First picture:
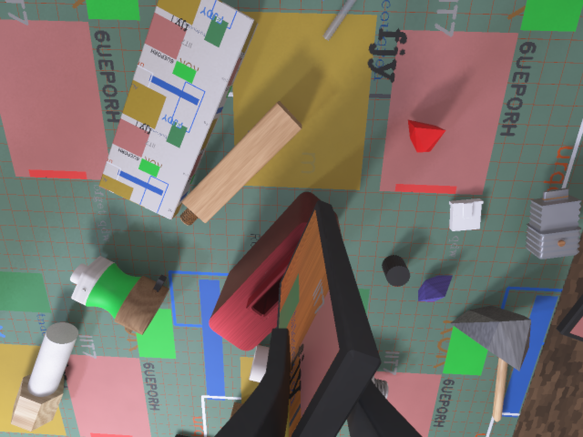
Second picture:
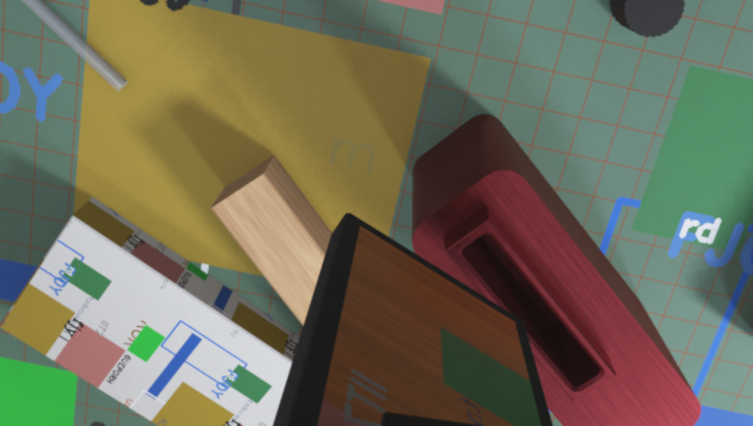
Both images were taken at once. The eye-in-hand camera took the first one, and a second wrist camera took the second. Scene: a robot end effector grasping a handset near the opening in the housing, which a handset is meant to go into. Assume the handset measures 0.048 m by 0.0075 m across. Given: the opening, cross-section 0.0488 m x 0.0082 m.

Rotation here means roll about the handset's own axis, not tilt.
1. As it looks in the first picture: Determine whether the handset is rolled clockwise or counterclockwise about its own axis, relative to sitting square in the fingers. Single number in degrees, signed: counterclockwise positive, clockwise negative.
-25

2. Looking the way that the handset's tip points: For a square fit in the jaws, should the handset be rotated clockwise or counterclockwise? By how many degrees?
Counterclockwise, 25°

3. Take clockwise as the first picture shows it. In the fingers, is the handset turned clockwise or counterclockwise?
Clockwise
